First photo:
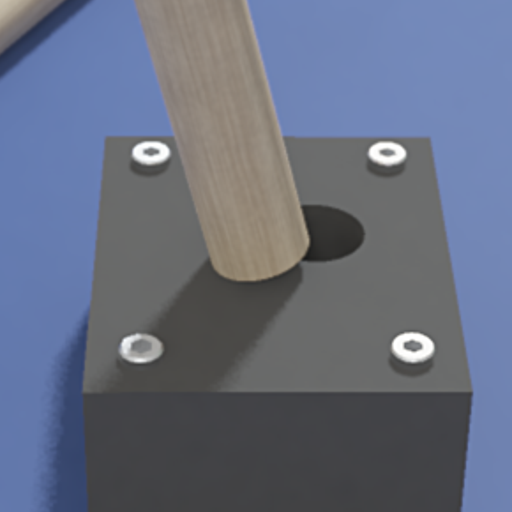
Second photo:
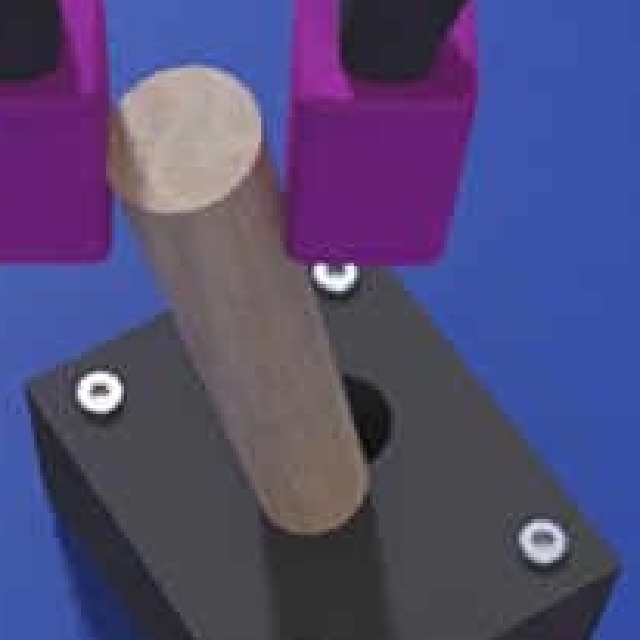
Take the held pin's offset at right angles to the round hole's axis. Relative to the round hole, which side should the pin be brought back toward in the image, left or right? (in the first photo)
Right
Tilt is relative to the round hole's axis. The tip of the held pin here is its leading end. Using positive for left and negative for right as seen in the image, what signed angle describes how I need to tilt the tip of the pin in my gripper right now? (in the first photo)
14°
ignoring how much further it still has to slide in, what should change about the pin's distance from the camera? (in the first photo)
make it farther
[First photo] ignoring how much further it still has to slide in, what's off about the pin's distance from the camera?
it's too close
